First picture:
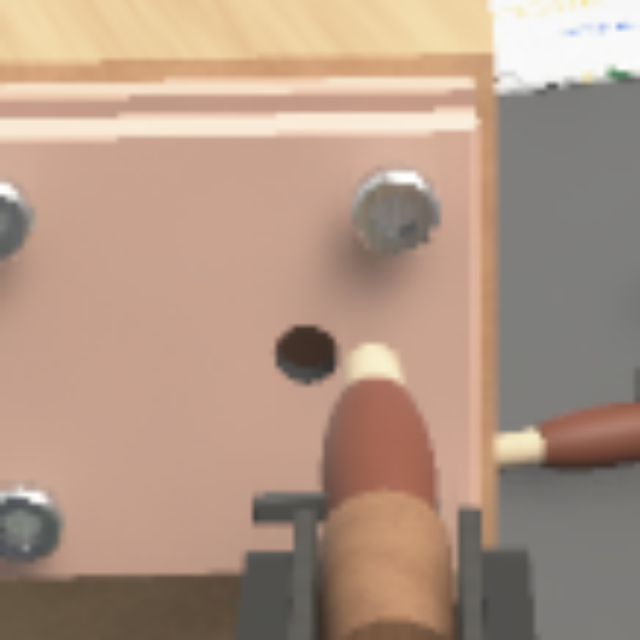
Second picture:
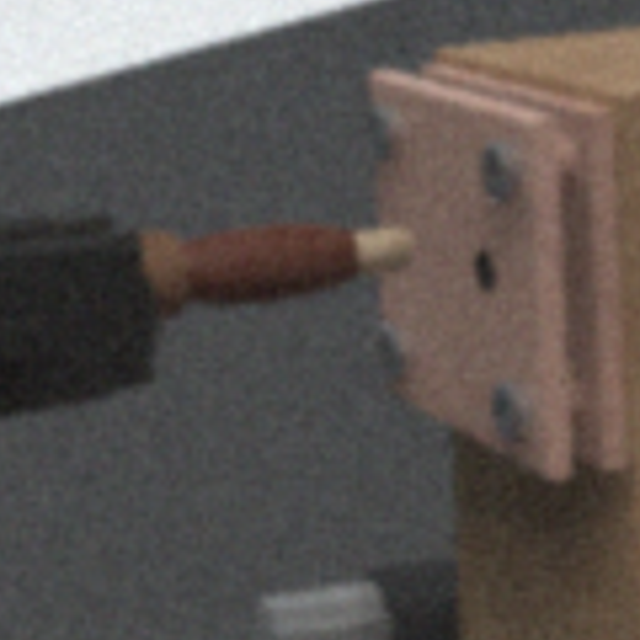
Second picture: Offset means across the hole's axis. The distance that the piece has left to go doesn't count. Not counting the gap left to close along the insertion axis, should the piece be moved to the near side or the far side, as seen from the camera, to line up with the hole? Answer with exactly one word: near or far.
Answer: far
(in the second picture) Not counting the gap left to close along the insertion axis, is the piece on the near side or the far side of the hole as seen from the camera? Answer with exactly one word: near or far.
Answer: near
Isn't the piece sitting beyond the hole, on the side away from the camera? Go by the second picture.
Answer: No
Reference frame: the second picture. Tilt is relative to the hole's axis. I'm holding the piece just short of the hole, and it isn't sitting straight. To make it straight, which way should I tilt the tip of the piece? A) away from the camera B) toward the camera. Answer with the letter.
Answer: B
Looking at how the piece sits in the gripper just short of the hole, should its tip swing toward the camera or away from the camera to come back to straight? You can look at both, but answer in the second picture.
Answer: Its tip should swing 2° toward the camera.
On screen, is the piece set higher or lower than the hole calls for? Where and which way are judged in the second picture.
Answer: higher
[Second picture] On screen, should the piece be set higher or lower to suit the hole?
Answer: lower
